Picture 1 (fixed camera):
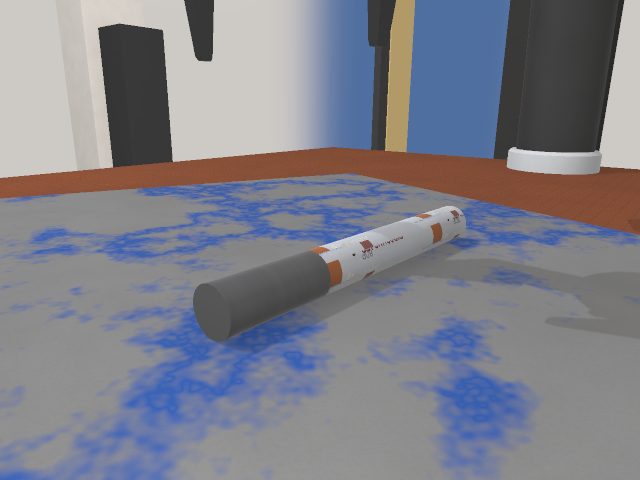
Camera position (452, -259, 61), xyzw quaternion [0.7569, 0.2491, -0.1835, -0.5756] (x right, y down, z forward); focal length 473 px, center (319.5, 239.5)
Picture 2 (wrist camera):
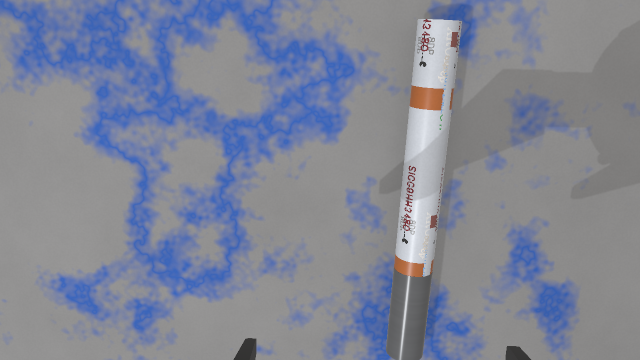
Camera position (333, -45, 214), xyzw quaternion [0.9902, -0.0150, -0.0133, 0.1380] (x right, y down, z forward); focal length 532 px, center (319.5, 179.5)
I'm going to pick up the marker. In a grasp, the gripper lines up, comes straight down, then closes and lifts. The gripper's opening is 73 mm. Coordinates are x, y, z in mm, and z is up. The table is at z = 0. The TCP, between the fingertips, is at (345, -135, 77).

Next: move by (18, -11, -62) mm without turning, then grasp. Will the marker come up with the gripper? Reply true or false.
false
